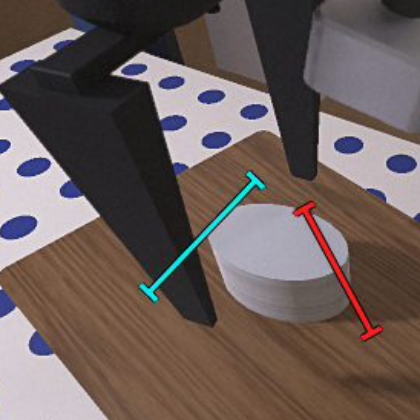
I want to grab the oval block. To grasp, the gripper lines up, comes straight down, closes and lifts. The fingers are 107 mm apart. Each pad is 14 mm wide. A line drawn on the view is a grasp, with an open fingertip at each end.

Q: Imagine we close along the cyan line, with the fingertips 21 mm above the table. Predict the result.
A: The fingers miss it, and close on air.
